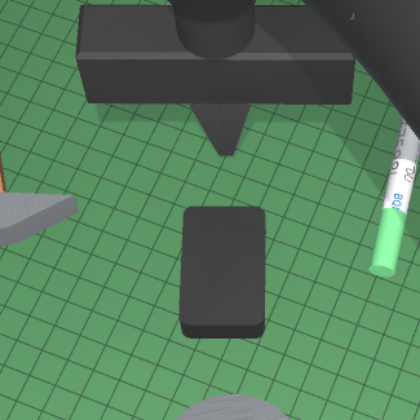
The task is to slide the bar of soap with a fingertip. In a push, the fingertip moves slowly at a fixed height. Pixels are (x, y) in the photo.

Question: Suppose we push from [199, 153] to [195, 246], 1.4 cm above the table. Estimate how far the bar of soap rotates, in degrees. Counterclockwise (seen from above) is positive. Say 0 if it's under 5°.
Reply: 11
